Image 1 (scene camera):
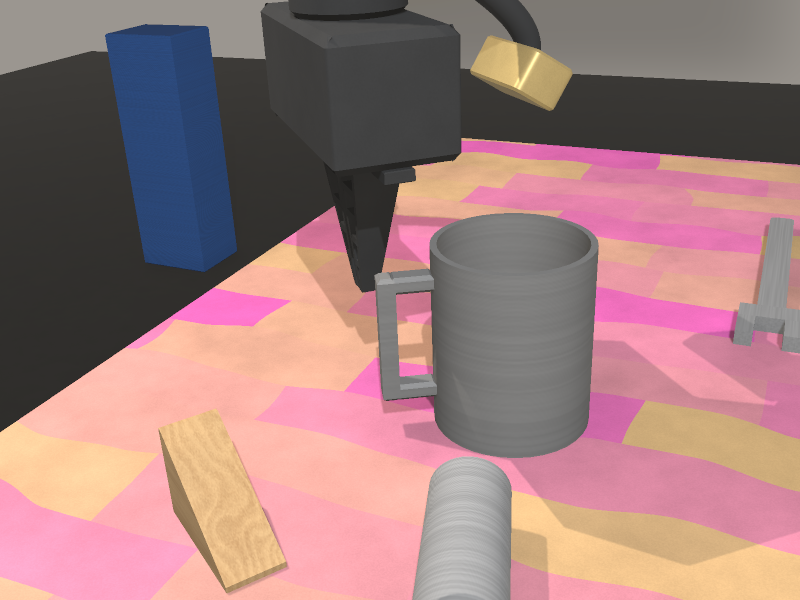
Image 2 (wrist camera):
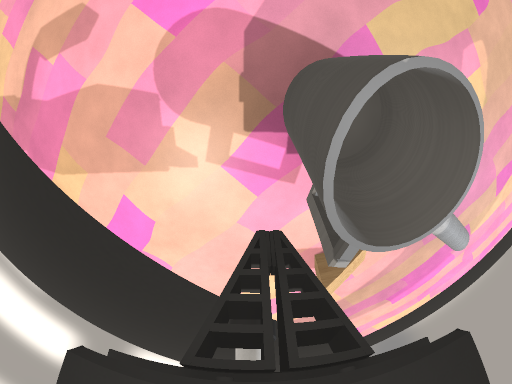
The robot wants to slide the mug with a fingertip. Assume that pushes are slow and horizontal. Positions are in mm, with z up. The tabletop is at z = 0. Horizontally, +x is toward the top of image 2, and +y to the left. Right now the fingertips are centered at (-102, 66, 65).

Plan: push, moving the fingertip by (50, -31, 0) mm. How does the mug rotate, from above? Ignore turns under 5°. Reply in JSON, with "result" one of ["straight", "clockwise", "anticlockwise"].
{"result": "clockwise"}

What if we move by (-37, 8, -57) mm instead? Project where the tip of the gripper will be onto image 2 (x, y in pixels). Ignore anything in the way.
(254, 221)
